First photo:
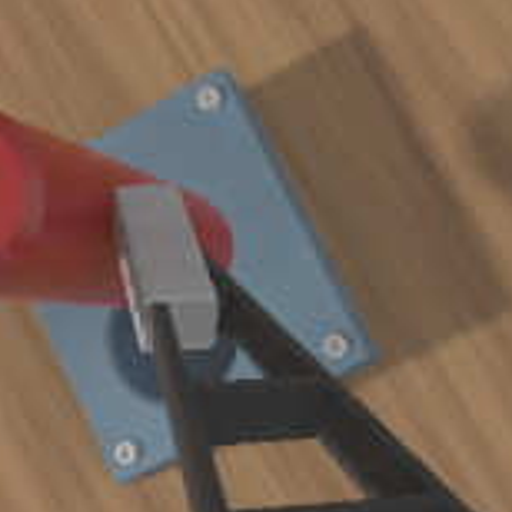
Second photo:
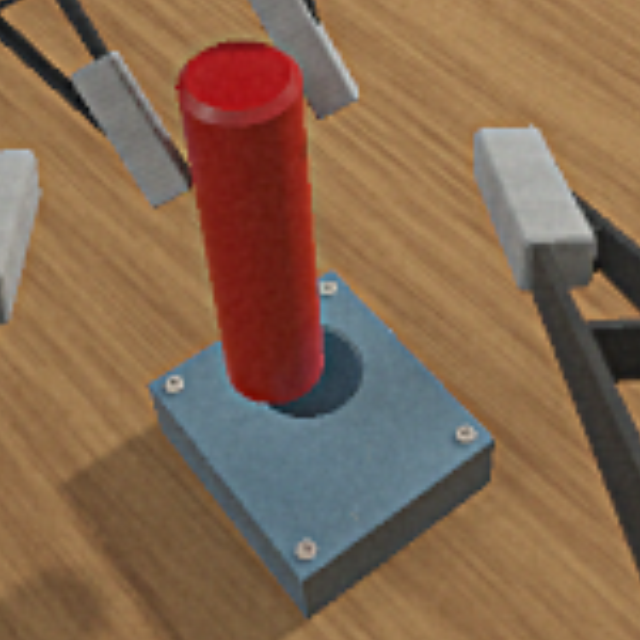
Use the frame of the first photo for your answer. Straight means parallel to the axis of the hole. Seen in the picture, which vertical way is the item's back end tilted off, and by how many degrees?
Down, 2°
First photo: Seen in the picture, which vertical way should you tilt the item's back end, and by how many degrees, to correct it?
Up, 2°
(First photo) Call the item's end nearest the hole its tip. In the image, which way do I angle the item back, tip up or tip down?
Tip down
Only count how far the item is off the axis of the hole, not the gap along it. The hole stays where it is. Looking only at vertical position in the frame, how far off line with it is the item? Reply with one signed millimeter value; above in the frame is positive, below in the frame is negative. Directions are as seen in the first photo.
+17 mm
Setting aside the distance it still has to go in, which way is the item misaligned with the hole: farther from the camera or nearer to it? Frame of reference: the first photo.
Nearer
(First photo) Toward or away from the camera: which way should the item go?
Away from the camera
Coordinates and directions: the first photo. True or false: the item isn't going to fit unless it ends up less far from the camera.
False
